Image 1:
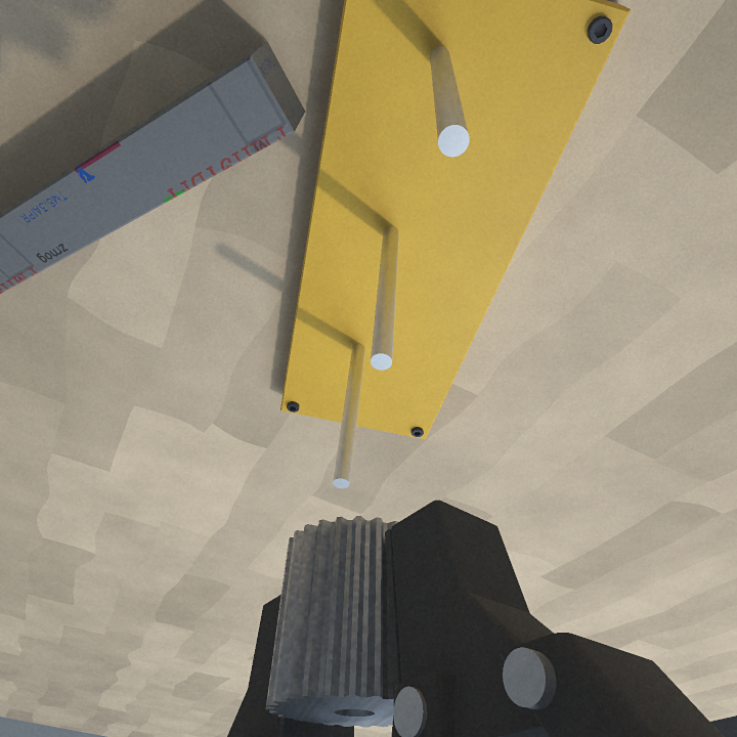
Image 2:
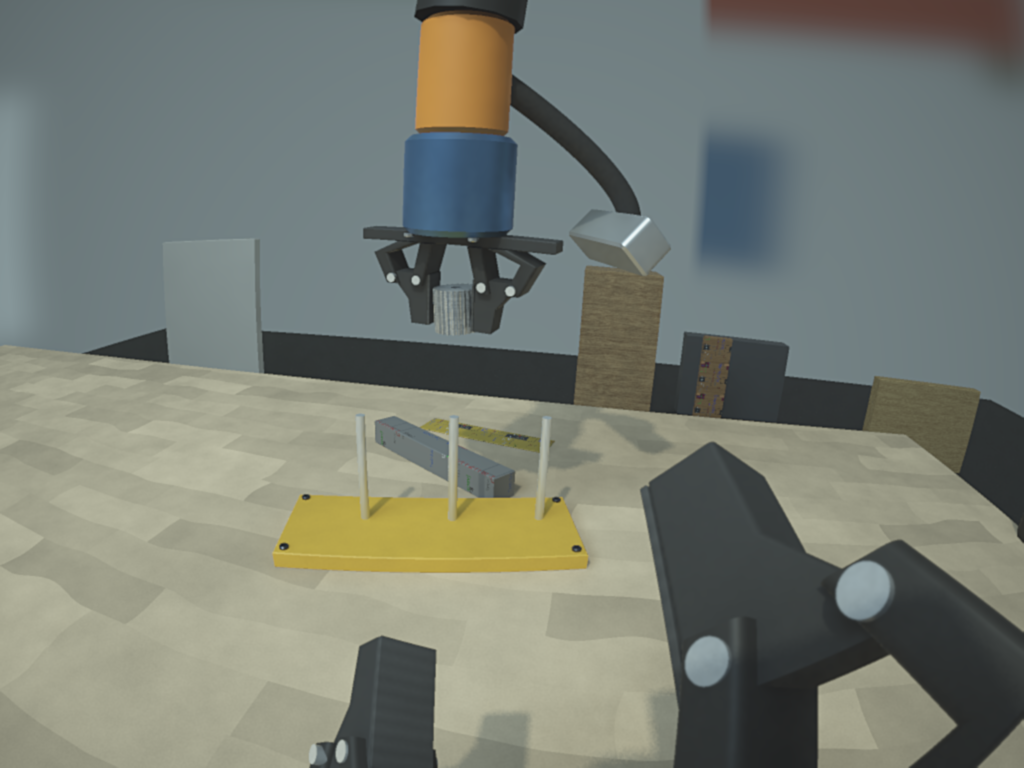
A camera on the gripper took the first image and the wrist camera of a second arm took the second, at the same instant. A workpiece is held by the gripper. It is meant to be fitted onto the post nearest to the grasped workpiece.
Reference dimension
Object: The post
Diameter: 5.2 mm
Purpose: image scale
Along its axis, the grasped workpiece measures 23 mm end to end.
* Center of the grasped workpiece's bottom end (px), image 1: [360, 549]
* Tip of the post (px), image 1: [381, 361]
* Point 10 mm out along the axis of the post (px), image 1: [378, 391]
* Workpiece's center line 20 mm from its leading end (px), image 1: [355, 690]
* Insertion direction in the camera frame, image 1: [0.07, -0.67, 0.74]
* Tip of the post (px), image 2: [454, 416]
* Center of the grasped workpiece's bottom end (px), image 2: [457, 329]
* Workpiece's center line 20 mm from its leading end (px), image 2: [456, 292]
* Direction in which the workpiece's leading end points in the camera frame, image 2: [0.01, 0.94, 0.34]
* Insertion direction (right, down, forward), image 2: [-0.05, 0.96, 0.28]
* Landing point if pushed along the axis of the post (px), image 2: [455, 415]
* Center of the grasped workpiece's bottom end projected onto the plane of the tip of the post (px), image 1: [376, 358]

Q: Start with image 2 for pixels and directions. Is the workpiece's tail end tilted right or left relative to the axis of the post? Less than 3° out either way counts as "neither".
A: Left

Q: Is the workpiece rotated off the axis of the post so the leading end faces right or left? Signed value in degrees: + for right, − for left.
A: 4

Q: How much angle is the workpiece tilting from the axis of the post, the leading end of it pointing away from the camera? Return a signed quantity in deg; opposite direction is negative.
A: 4

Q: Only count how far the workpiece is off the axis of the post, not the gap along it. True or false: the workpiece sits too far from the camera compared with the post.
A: True
